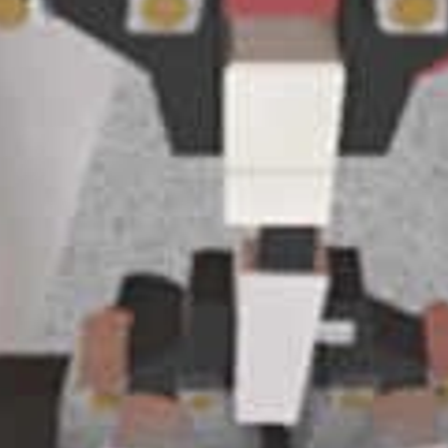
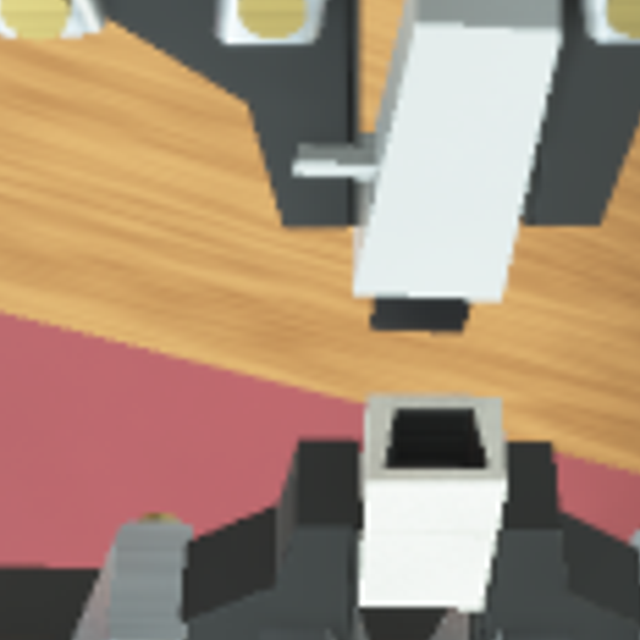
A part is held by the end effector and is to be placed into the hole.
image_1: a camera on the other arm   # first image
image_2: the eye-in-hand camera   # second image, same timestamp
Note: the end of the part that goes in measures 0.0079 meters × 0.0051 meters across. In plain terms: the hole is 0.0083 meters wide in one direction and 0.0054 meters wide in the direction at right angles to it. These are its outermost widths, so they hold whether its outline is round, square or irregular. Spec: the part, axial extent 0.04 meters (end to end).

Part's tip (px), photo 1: [288, 215]
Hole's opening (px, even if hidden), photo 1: [275, 195]
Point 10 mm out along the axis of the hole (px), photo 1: [272, 249]
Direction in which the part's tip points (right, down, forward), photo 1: [0.05, -0.77, -0.64]
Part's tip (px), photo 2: [415, 306]
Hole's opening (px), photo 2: [435, 438]
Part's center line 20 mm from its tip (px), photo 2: [446, 171]
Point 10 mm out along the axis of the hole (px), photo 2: [444, 372]
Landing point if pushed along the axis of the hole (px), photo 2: [407, 377]
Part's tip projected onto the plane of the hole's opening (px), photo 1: [292, 158]
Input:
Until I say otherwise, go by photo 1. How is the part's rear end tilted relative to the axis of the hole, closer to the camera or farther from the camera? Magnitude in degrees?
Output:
7.5° closer
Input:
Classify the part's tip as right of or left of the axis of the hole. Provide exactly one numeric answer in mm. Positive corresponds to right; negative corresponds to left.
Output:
2
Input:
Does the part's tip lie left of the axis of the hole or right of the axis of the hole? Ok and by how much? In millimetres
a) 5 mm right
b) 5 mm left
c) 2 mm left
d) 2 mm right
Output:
d
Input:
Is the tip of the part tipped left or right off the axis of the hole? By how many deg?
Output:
2.4° right
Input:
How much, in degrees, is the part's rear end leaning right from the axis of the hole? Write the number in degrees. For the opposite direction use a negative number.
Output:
-2.4
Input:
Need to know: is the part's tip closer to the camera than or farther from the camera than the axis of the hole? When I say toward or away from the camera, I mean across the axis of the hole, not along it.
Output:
Farther
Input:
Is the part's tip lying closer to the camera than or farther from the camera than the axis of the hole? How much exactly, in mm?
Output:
6 mm farther
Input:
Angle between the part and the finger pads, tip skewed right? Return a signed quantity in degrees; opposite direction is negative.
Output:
5.0
